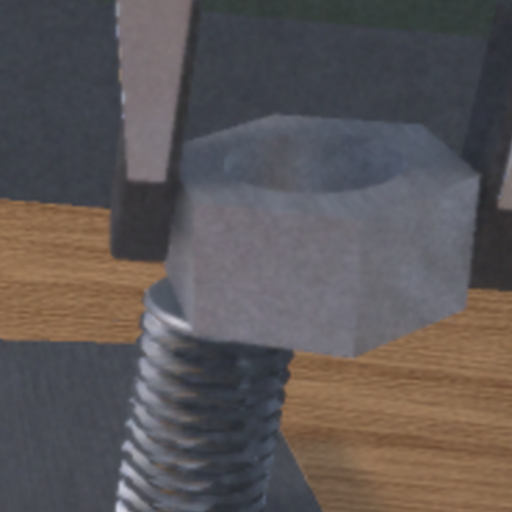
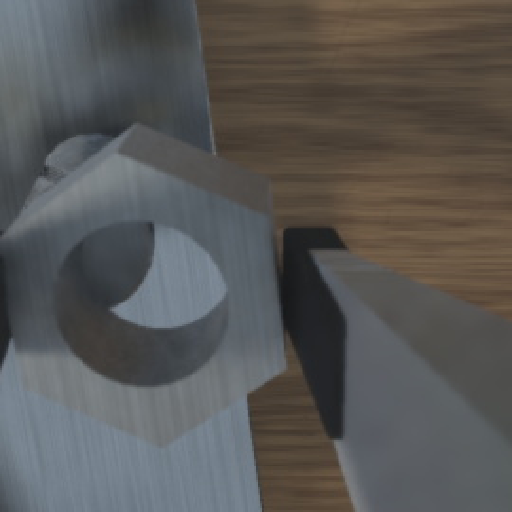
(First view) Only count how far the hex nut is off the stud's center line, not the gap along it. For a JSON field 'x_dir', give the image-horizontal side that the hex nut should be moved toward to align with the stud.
left

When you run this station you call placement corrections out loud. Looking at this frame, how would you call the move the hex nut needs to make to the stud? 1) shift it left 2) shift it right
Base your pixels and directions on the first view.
1

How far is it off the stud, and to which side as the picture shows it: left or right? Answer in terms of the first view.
10.1 mm to the right

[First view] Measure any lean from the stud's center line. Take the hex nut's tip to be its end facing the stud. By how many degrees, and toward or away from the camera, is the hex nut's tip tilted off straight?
3 degrees, away from the camera.

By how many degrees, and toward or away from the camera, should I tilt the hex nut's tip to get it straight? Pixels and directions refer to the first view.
3 degrees, toward the camera.

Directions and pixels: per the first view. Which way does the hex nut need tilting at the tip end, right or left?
Left
